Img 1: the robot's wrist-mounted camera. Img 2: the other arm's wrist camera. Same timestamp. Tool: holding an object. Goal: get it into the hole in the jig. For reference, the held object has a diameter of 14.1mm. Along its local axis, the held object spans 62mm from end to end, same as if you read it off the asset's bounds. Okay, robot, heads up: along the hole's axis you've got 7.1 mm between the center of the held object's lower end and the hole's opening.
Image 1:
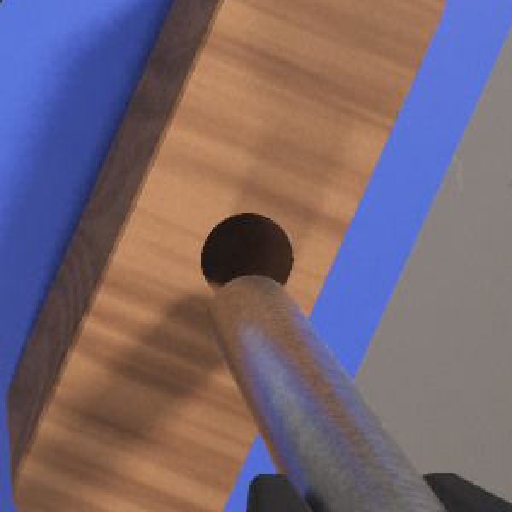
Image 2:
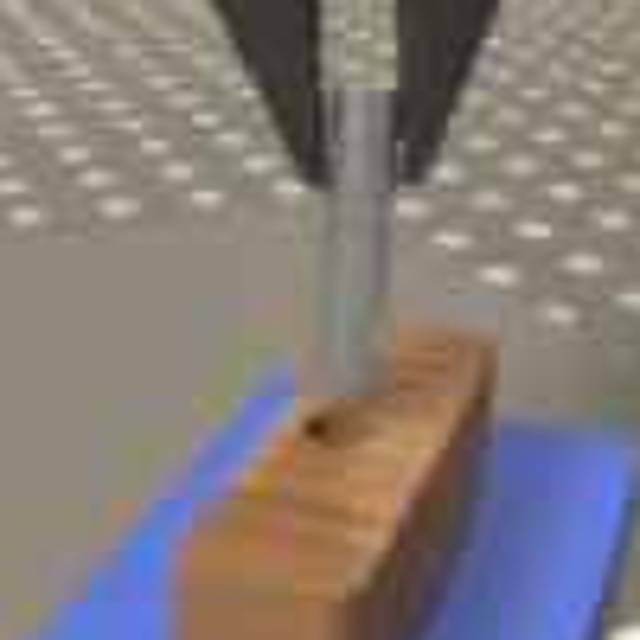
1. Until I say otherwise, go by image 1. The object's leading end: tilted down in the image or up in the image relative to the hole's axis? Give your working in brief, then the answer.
Leading end at (250, 314)
30 mm back along its center line: (319, 430)
If it were straight, that would be at (332, 386)
The difference has a component of 45.9 px down in the image
At about 7.76 px/mm, that's 45.9 / 7.76 = 5.9 mm
Its tail end leans asin(5.9 / 30) = 11° that way, so its leading end points up in the image
=> up
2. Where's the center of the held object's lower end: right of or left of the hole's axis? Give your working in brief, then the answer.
Leading end at (250, 314), hole at (247, 259)
Gap along the axis ≈ 7.1 mm
Pushed straight in, it lands at (236, 302)
Its miss has a component of 9.8 px left
Scale that way ≈ 5.74 px/mm
Offset = 9.8 / 5.74 = 1.7 mm
=> left
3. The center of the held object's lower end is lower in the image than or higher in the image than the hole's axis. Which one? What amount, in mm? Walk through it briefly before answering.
Leading end at (250, 314), hole at (247, 259)
Gap along the axis ≈ 7.1 mm
Pushed straight in, it lands at (236, 302)
Its miss has a component of 42.8 px down in the image
Scale that way ≈ 5.71 px/mm
Offset = 42.8 / 5.71 = 7.5 mm
=> lower, 7.5 mm
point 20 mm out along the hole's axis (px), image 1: (293, 290)
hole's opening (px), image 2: (339, 427)
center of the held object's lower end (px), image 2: (346, 381)
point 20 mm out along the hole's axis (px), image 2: (344, 340)
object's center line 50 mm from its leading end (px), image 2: (363, 143)
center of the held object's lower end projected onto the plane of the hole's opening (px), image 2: (345, 411)
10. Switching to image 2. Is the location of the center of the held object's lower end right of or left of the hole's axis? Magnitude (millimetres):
right, 0.9 mm
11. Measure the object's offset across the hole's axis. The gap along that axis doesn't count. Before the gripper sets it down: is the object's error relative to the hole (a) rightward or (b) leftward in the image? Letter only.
a
